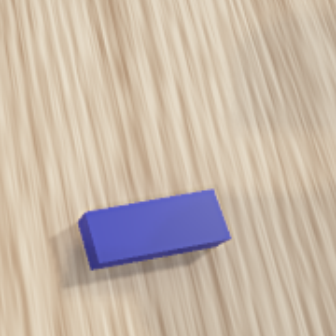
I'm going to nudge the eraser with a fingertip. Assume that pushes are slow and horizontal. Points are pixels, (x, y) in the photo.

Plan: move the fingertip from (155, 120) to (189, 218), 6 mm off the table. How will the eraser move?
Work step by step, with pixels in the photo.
In the photo, it goes mostly down.
The center of mass is at (151, 229).
The push's line passes right of the center of mass.
Pushing down, right of the center of mass, turns it clockwise.
Answer: It slides, and turns clockwise by about 30° (seen from above).
